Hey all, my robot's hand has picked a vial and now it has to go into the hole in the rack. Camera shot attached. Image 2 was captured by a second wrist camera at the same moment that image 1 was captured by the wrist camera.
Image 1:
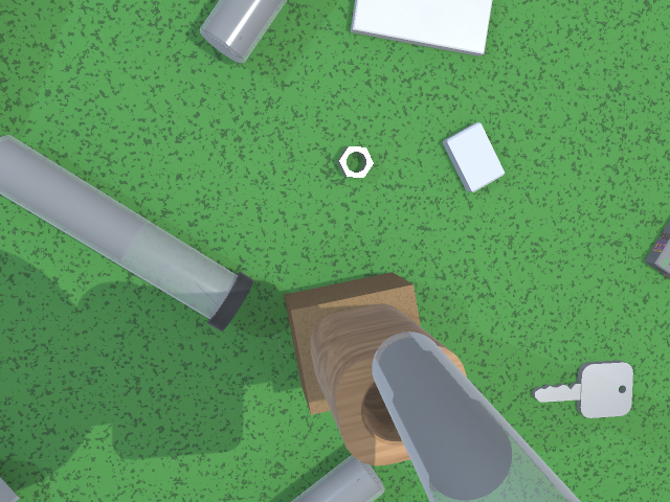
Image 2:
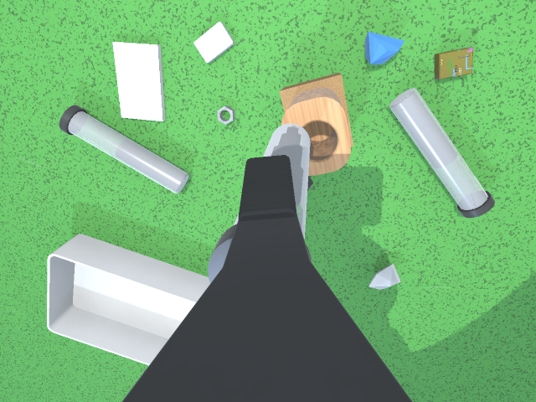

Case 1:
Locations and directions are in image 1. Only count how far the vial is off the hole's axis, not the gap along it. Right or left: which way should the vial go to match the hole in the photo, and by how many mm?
Left, 1 mm

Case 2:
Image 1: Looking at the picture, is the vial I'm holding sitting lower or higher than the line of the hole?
higher

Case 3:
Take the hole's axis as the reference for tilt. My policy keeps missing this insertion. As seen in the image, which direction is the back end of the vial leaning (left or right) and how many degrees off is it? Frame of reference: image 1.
Left, 4 degrees

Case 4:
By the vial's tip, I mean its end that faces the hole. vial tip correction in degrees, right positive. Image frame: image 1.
-4

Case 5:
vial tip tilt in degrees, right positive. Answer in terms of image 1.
4
